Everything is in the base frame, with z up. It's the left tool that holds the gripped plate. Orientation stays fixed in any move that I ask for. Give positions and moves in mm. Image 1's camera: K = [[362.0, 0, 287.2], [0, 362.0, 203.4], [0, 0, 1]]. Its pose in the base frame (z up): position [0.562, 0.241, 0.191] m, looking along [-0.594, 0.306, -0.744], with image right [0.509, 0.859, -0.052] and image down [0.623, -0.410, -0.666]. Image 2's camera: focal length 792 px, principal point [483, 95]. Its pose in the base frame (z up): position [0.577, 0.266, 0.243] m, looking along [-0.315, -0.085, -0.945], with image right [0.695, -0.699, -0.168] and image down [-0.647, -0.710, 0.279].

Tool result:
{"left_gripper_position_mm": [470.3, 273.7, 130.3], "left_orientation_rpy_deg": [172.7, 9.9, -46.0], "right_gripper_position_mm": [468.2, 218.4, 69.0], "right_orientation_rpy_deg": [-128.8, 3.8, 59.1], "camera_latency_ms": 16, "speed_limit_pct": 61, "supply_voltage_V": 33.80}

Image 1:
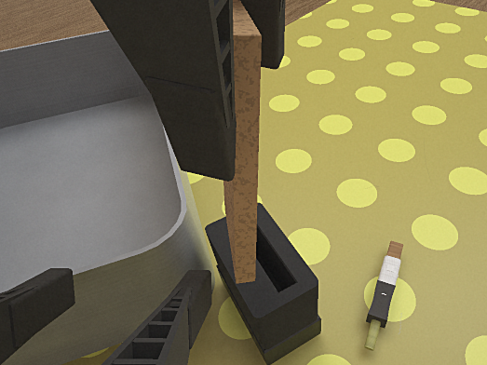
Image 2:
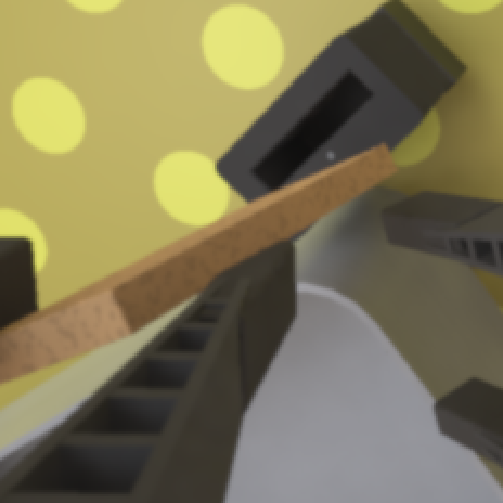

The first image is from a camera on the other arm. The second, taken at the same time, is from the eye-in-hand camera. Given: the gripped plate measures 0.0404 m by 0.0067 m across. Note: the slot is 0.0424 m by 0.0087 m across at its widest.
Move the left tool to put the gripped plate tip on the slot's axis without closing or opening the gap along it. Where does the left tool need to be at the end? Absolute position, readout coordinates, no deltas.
[464.2, 285.4, 130.3]

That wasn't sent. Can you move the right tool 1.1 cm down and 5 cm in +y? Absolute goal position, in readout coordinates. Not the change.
[468.2, 268.4, 58.0]
